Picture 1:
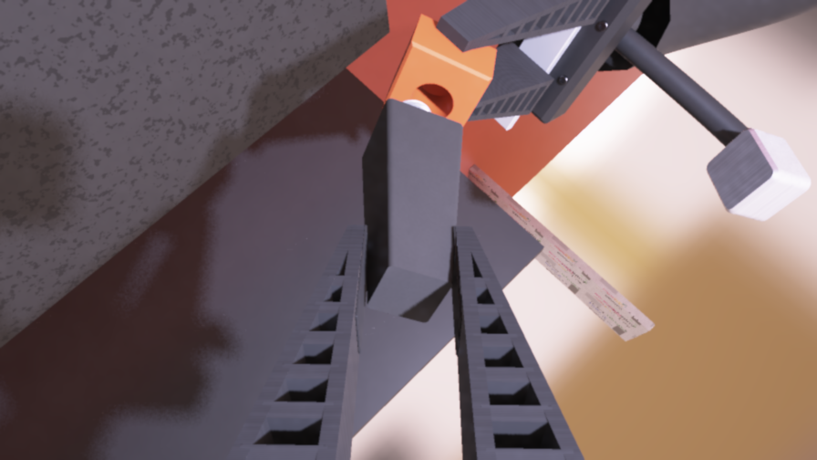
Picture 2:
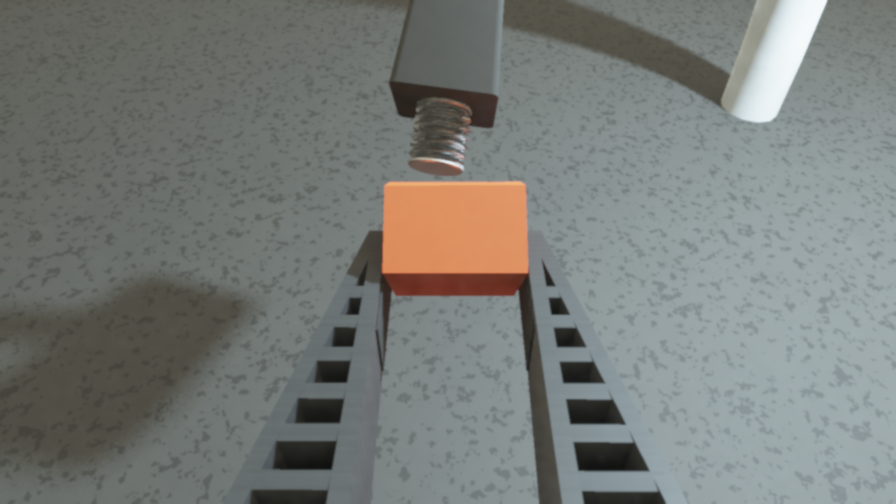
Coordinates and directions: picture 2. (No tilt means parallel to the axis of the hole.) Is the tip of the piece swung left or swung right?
It's swung left.
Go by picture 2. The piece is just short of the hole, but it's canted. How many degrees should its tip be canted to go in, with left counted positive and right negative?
-8°
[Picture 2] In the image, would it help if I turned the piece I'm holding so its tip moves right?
Yes
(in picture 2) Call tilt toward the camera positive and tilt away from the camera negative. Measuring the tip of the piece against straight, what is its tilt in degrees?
-7°
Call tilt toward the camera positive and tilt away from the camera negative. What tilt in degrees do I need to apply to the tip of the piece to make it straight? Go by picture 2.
+7°
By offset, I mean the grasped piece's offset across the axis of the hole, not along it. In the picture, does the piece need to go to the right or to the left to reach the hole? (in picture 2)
It needs to go to the right.
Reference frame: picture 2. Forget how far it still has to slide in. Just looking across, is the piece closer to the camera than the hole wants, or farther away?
farther away
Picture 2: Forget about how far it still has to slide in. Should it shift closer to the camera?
Yes
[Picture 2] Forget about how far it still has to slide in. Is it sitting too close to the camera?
No
